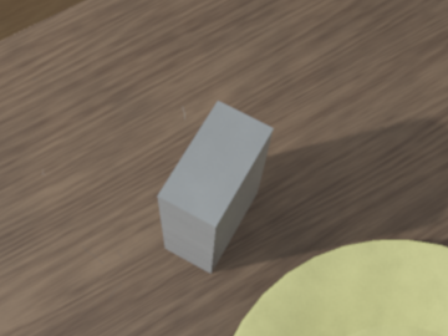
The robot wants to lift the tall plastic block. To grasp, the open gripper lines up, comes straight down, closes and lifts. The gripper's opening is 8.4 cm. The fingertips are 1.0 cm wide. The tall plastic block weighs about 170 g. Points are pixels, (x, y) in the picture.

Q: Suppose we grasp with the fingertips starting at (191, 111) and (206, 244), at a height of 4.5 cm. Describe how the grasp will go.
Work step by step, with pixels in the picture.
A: Way in: a finger hits the tall plastic block at (219, 217).
Answer: A finger hits the tall plastic block on the way in.
